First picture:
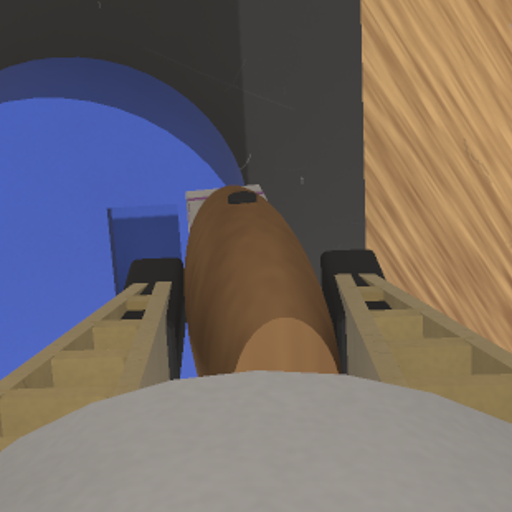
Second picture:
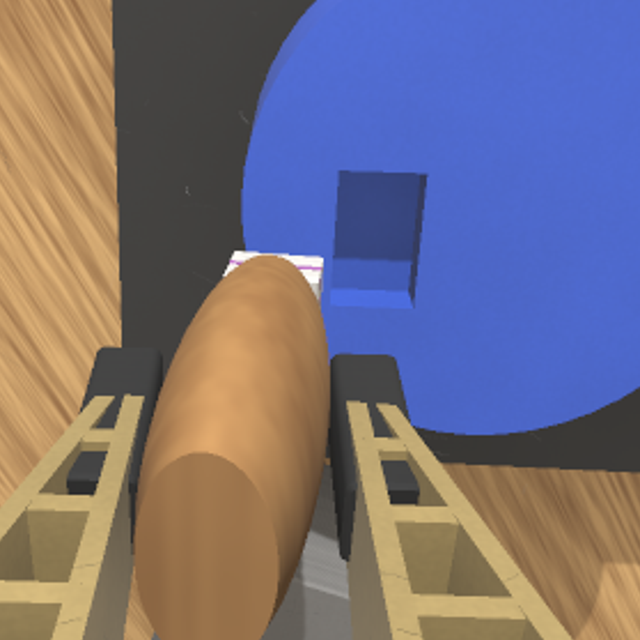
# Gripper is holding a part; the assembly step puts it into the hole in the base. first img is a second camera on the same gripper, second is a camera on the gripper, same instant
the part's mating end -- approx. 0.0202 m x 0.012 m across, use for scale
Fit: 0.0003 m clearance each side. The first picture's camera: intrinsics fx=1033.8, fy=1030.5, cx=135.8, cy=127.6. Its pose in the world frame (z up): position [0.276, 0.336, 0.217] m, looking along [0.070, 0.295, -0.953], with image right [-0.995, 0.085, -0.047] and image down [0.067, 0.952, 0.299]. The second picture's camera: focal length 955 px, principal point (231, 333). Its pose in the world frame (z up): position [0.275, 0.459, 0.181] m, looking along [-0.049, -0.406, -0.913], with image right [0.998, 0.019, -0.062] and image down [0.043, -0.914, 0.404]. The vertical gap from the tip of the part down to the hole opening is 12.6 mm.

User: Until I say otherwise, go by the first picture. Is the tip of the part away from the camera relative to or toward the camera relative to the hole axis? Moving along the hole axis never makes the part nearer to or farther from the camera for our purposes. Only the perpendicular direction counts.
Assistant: toward
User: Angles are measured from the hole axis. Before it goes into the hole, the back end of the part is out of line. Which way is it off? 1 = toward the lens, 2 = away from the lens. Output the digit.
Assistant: 1
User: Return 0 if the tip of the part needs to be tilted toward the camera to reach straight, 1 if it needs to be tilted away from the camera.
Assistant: 0
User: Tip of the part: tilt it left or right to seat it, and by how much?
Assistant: Right by 6°
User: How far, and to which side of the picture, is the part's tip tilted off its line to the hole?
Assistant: 6° to the left
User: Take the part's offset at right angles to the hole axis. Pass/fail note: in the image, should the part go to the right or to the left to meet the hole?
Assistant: To the left
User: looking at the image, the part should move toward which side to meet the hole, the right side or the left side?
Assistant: the left side
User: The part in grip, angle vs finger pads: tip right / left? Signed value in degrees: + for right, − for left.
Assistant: -8
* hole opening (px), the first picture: (146, 259)
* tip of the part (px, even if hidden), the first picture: (225, 243)
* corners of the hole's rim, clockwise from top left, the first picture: (106, 208), (177, 203), (185, 308), (117, 312)
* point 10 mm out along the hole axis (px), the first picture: (144, 283)
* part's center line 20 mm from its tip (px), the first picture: (243, 292)
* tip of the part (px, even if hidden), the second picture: (277, 319)
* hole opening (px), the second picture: (377, 241)
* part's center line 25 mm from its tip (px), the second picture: (251, 408)
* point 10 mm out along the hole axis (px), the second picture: (382, 264)
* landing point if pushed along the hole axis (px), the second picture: (278, 287)
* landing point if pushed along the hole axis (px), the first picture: (222, 214)
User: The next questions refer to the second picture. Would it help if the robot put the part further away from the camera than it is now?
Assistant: No
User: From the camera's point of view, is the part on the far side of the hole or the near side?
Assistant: The far side
